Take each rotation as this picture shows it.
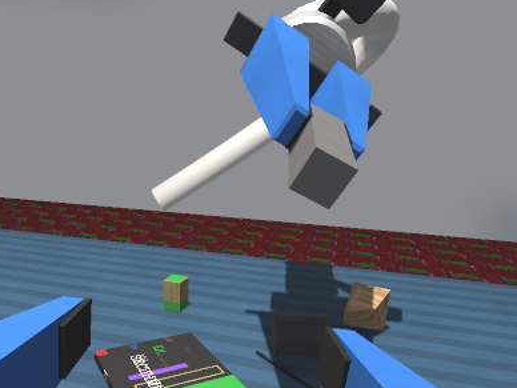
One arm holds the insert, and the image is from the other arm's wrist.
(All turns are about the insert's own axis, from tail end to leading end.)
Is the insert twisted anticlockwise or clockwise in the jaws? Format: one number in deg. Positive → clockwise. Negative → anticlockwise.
-4
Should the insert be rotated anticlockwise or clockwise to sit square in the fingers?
clockwise
